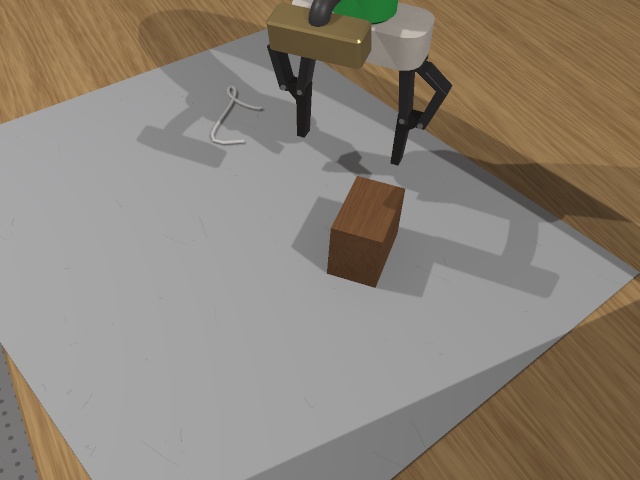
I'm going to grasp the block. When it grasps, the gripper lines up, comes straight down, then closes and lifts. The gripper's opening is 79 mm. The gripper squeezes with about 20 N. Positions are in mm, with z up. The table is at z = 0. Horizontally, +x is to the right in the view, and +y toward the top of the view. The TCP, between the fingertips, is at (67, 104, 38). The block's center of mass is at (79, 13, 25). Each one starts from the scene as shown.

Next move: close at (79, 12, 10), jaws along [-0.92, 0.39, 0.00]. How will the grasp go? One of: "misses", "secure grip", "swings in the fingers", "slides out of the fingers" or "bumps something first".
secure grip

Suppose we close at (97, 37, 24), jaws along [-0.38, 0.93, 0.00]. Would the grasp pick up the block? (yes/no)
no

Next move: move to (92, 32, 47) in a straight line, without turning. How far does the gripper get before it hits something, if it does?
All the way

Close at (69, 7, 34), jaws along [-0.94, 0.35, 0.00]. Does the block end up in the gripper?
Yes.

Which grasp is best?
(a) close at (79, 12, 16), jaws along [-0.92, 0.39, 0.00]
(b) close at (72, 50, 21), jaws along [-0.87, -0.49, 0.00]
(a)

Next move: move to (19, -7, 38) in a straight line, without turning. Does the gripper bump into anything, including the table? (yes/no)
yes
